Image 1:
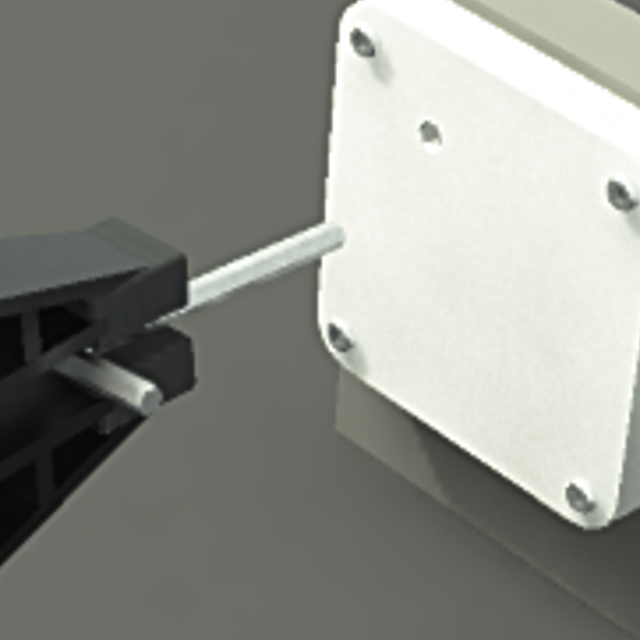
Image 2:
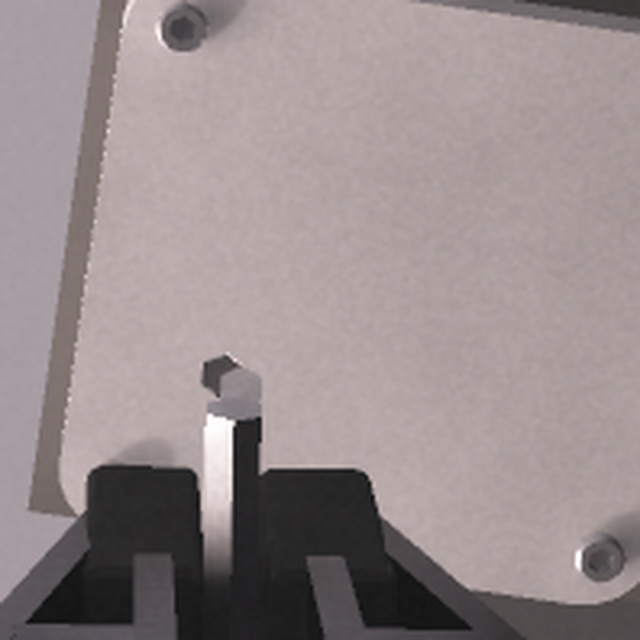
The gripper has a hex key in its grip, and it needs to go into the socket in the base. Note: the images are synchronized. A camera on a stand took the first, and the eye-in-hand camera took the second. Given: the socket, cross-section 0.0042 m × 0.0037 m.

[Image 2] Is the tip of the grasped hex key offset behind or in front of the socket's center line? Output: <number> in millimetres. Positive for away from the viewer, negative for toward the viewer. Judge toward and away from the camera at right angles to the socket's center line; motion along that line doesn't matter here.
-9.2
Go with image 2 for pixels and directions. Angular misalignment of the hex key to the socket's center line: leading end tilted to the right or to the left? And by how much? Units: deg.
right, 3°
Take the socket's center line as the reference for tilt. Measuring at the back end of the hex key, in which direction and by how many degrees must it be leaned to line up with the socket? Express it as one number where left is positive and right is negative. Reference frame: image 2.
-3°
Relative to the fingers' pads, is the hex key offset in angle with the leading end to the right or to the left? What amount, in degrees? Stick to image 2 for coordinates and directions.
right, 4°
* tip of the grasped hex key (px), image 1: (337, 233)
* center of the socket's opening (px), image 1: (430, 136)
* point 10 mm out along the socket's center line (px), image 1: (374, 162)
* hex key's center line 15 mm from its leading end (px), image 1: (249, 271)
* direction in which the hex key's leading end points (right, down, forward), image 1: [0.80, -0.35, 0.49]
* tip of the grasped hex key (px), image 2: (241, 386)
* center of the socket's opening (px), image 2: (223, 375)
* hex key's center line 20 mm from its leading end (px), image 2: (236, 485)
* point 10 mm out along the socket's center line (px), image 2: (225, 417)
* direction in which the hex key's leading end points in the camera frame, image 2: [0.08, -0.16, 0.98]
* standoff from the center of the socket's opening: 25.3 mm
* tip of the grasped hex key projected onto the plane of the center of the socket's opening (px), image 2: (233, 283)
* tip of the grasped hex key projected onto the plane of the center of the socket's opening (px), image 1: (481, 164)
